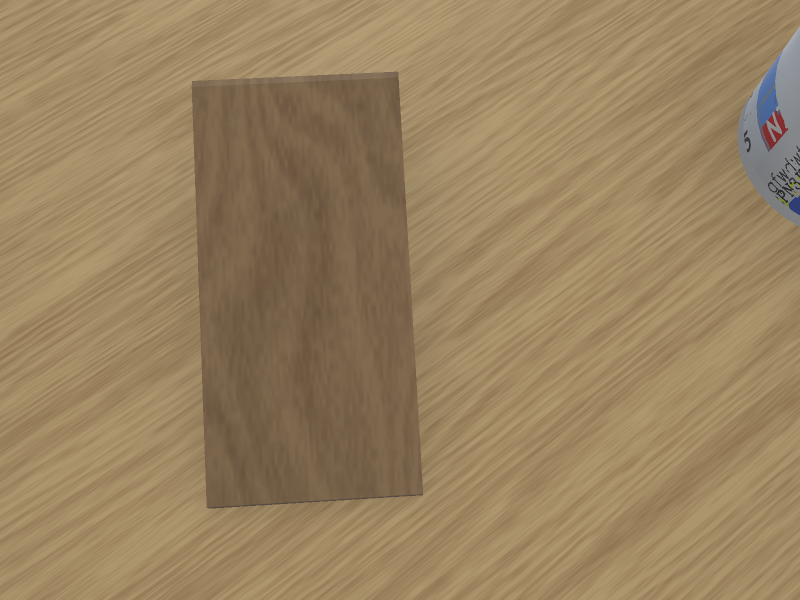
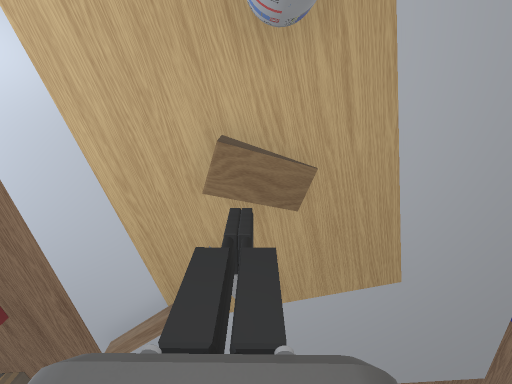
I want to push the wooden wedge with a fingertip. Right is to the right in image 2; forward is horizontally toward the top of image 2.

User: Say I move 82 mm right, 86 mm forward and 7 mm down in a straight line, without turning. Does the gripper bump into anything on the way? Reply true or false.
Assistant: false
